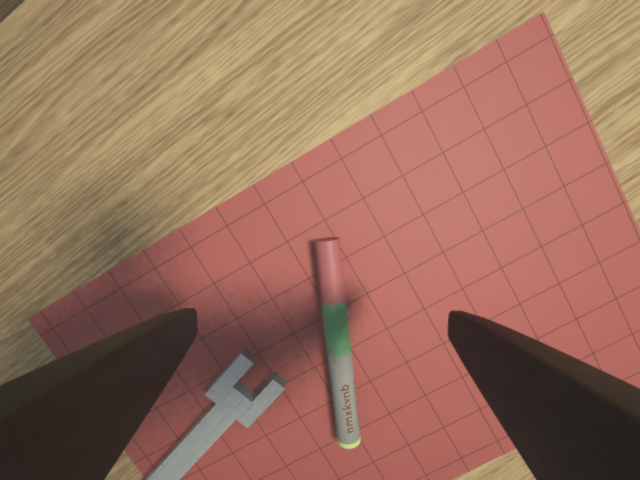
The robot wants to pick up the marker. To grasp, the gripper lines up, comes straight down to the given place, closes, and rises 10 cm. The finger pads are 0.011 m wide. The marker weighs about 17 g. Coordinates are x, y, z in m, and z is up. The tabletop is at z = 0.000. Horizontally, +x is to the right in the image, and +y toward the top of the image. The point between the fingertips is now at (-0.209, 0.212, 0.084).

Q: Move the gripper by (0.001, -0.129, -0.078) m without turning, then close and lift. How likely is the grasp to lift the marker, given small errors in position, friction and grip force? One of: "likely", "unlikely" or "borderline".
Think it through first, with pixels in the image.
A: Open fingertips: (251, 452) and (397, 454)
Their height above the table: 0.006 m
Way in: clear.
Between the pads: nothing. They close 0.006 m to the side of it.
Answer: unlikely

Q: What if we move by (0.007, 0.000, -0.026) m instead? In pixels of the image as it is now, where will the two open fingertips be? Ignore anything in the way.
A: (232, 300) and (443, 302)

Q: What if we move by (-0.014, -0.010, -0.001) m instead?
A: (165, 343) and (411, 346)

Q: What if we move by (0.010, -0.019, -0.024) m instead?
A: (238, 339) and (449, 341)

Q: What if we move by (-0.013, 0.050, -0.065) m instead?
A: (212, 194) and (388, 195)

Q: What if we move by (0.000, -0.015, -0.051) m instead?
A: (232, 310) and (412, 311)

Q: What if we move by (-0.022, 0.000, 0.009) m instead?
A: (130, 330) and (399, 333)

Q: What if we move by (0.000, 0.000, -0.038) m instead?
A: (224, 292) and (420, 294)
